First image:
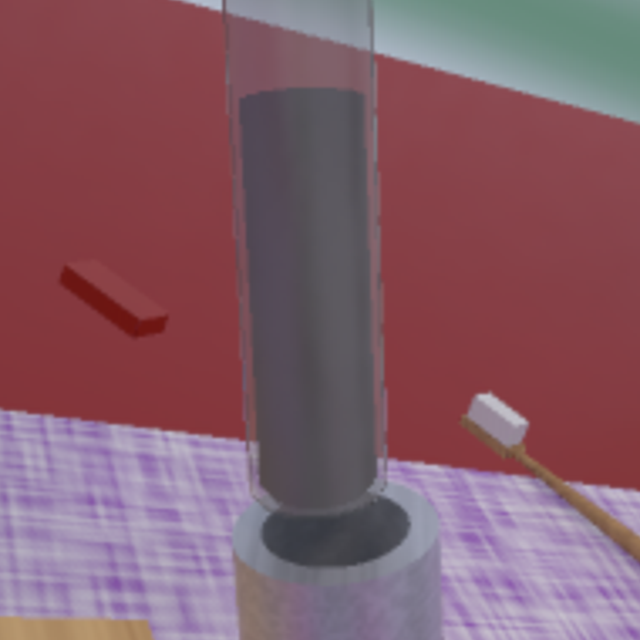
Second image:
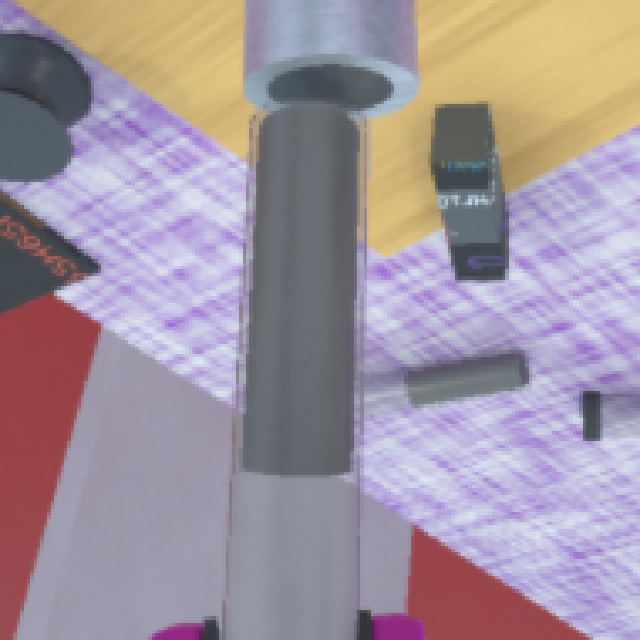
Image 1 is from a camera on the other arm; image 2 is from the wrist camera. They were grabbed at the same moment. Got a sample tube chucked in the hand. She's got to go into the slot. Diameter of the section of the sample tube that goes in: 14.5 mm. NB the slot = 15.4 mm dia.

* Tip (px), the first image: [318, 490]
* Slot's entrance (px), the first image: [335, 527]
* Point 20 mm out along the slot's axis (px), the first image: [325, 346]
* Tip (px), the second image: [309, 116]
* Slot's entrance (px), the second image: [330, 90]
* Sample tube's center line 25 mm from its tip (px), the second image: [302, 318]
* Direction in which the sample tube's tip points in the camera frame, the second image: [0.02, -0.92, 0.39]
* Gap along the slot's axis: 2 mm
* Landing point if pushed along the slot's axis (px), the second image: [309, 100]
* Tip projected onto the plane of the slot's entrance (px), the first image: [319, 509]
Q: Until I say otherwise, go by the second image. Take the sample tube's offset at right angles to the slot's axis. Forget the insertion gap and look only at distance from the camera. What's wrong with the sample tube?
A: Too far from the camera.
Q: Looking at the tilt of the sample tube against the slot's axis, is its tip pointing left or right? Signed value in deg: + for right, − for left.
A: 2
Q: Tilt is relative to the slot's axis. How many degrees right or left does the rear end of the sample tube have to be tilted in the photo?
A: 2° right.
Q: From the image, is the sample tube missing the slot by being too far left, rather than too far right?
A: Yes
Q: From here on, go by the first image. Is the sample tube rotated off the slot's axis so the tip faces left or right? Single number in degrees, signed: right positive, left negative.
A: -1
